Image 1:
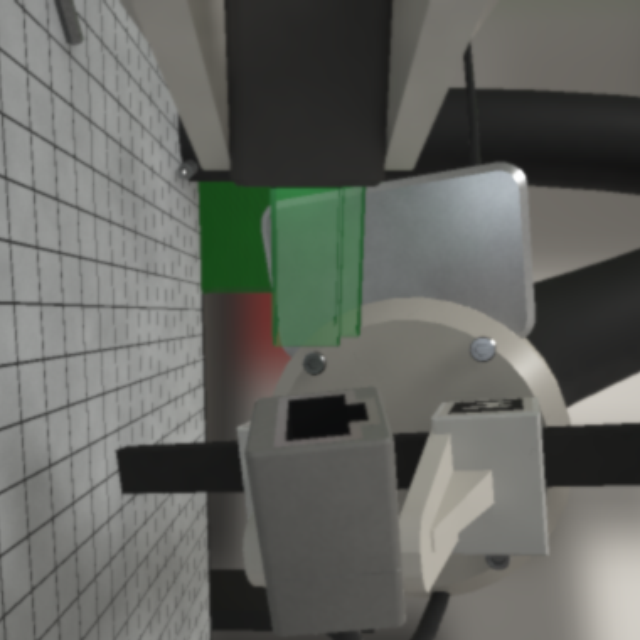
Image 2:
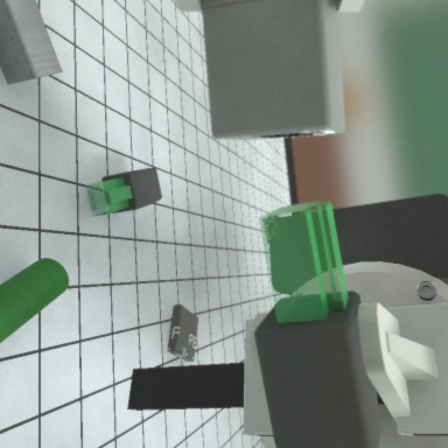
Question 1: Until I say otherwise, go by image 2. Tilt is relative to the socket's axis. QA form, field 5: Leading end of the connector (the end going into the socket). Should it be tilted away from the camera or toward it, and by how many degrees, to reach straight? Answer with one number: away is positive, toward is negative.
-2°
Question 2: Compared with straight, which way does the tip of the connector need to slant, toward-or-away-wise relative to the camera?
Toward the camera
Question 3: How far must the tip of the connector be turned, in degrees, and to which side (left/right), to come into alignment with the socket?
6 degrees, right
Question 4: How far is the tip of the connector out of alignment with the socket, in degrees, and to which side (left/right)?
6 degrees, left
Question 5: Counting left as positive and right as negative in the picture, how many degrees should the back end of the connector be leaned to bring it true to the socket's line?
6°
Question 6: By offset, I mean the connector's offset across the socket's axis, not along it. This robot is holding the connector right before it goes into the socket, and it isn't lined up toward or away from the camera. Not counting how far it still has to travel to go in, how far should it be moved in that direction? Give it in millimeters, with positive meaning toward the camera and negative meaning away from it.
+1.7 mm
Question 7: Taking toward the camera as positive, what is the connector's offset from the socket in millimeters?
-1.7 mm
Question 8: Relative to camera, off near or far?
Far
